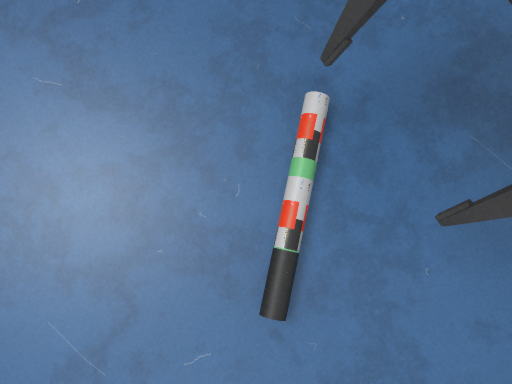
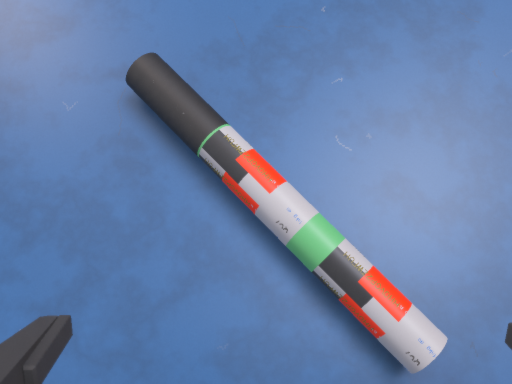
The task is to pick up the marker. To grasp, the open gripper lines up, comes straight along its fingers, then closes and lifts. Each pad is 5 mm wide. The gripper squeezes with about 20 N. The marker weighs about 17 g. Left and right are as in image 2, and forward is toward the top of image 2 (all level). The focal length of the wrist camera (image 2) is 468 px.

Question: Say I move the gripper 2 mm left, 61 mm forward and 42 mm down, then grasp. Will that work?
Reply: No.

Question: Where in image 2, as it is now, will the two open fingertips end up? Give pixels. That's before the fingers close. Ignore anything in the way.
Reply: (132, 142) and (403, 149)

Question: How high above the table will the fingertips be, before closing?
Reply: 18 mm
